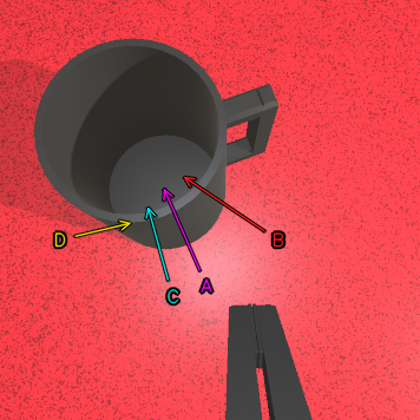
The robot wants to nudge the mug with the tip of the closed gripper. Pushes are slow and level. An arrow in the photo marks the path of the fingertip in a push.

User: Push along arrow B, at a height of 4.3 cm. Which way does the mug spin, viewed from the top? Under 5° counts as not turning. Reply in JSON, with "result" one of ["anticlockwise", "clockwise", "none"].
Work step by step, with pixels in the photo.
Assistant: The push goes from [264, 231] to [184, 177].
In the photo, it goes mostly left.
The center of mass is at [164, 167]. Projected to the push's height, it's at [162, 163].
The push's line passes through the center of mass.
Pushing left, through the center of mass, slides it with almost no turn.
Answer: {"result": "none"}
